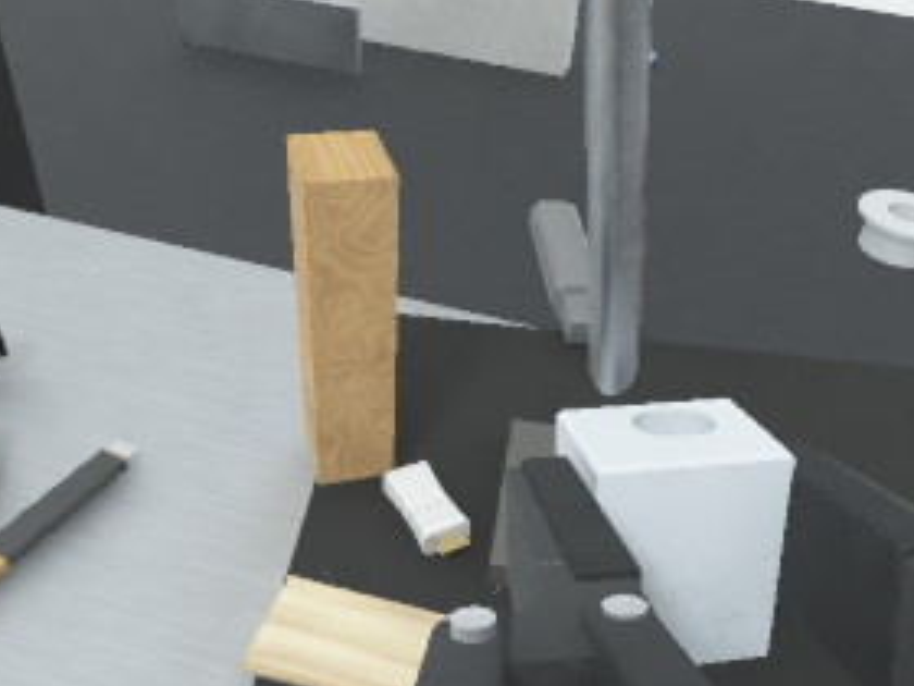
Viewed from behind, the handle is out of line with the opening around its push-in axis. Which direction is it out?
Counterclockwise

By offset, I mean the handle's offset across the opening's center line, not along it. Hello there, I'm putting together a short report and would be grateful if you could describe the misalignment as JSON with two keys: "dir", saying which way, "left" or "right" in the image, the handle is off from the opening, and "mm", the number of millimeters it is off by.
{"dir": "left", "mm": 10}

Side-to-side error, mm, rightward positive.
-10 mm

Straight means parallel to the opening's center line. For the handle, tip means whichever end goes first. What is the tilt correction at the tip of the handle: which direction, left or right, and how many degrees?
Left, 2°

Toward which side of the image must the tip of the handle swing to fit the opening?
Left

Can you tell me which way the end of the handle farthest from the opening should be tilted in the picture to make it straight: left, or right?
Right

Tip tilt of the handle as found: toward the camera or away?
As found, the tip is tilted 15° away from the camera.
